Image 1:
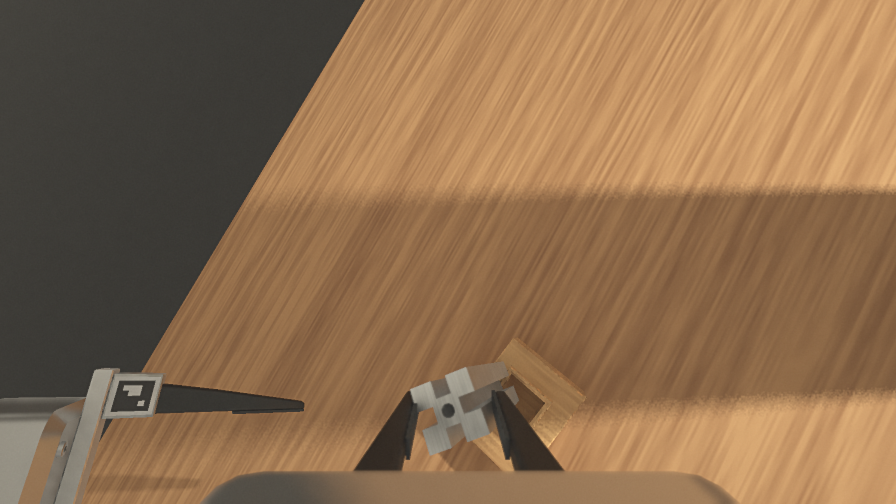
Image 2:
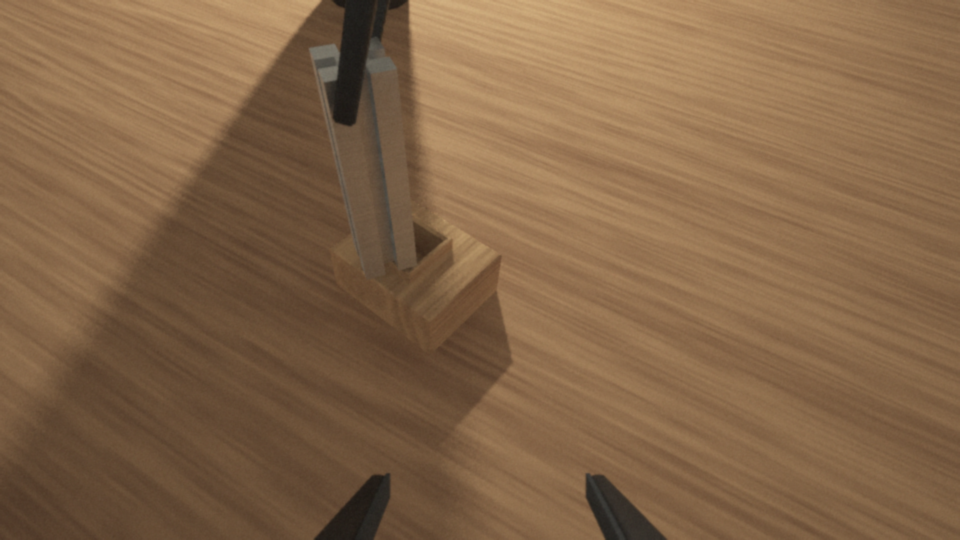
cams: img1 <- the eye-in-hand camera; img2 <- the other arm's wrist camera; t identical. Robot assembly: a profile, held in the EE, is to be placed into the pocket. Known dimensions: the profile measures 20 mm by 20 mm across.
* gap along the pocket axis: 0.22 cm
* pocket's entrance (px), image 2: (407, 240)
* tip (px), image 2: (385, 254)
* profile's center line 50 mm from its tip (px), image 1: (471, 398)
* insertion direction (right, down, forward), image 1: [0.29, 0.22, 0.93]
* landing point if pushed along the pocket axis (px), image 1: (494, 386)
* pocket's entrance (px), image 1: (515, 404)
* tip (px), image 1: (493, 387)
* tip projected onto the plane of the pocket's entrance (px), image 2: (385, 258)
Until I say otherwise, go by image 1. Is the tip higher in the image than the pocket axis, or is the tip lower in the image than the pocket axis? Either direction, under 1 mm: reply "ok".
higher
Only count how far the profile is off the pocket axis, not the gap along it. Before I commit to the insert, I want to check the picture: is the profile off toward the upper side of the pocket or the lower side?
It's off toward the upper side in the picture.
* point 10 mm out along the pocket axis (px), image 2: (407, 222)
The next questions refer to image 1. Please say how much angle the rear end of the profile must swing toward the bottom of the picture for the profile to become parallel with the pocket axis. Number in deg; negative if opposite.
3
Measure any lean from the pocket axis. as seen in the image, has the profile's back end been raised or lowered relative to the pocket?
it's been raised.
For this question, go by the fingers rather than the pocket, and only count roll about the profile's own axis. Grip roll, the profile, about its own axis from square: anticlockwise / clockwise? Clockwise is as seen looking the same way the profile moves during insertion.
anticlockwise
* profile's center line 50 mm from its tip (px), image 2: (367, 150)
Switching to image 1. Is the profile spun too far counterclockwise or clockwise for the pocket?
Clockwise
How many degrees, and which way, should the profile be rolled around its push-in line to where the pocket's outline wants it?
29° counterclockwise.
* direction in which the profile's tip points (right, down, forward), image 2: [-0.02, 0.65, 0.76]
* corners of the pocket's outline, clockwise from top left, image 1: (511, 374), (545, 403), (519, 437), (486, 406)
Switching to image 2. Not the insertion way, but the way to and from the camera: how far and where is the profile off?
9.3 mm too close to the camera
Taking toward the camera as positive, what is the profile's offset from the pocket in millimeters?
9.3 mm
